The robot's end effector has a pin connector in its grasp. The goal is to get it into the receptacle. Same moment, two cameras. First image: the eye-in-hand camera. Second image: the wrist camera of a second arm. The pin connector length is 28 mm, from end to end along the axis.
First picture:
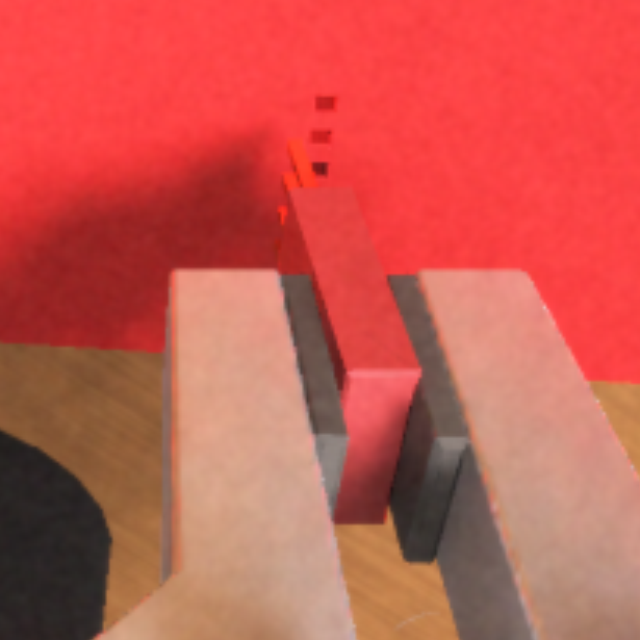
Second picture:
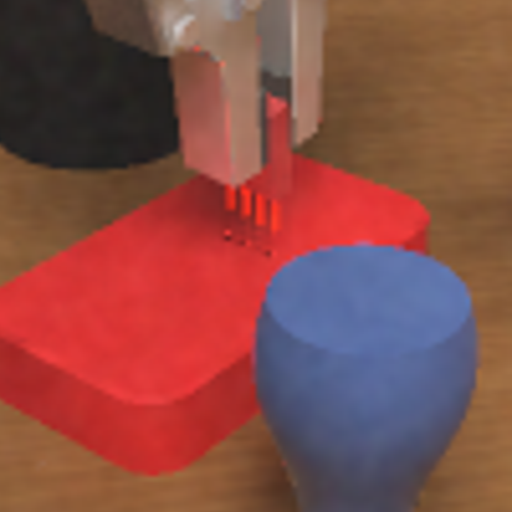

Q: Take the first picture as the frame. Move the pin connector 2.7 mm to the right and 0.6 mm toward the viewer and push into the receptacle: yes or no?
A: No. Tilt the pin connector's tail end 8° to the left and 2° away from the viewer, pivoting on its tip. Then make that move, and slide it straight in.
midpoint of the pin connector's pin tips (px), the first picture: [286, 195]
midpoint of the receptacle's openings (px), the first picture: [318, 154]
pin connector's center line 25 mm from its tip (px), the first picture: [357, 421]
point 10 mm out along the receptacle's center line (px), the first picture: [326, 235]
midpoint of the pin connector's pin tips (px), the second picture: [253, 218]
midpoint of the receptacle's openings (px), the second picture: [249, 245]
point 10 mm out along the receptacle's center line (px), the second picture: [249, 198]
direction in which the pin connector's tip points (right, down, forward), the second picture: [0.04, 0.73, 0.68]
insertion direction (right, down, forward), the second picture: [0.00, 0.82, 0.57]
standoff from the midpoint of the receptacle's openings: 4.2 mm
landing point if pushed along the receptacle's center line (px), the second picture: [253, 238]
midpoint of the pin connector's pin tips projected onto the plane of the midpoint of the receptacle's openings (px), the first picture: [284, 162]
